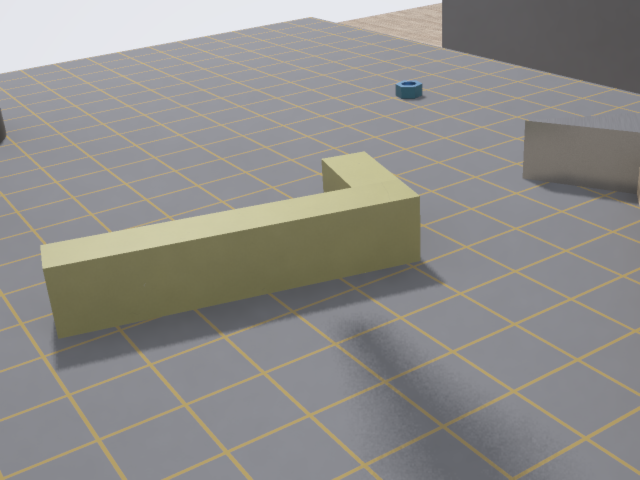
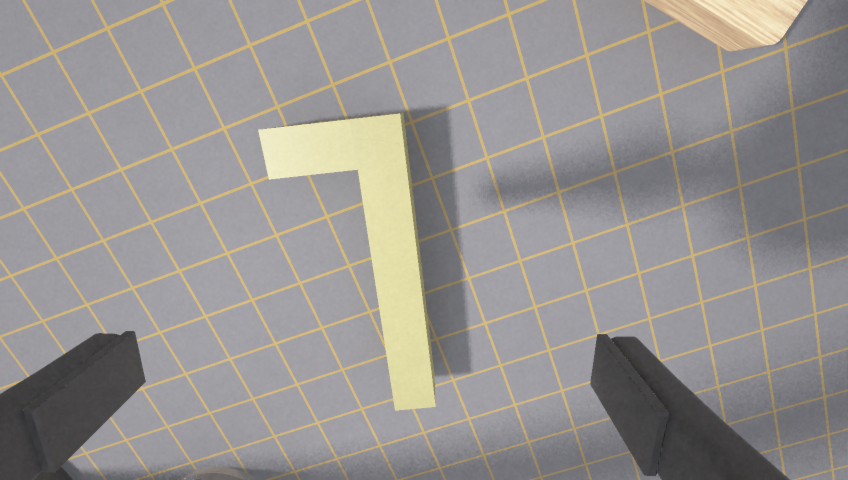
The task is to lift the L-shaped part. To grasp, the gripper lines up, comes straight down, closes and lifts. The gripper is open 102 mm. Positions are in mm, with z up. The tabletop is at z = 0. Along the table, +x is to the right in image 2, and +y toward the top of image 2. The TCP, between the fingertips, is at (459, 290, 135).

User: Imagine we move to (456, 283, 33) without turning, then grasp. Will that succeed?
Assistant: No.

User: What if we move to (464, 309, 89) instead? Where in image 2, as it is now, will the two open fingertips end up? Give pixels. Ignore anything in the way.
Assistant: (238, 222) and (563, 224)

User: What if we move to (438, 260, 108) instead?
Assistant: (147, 394) and (479, 396)

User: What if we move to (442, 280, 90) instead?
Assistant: (182, 308) and (489, 310)

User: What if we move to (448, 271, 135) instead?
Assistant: (114, 427) and (539, 429)

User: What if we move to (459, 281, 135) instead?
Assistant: (149, 390) and (588, 393)

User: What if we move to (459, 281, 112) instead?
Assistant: (197, 341) and (559, 343)

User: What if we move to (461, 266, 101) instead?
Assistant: (230, 363) and (551, 365)
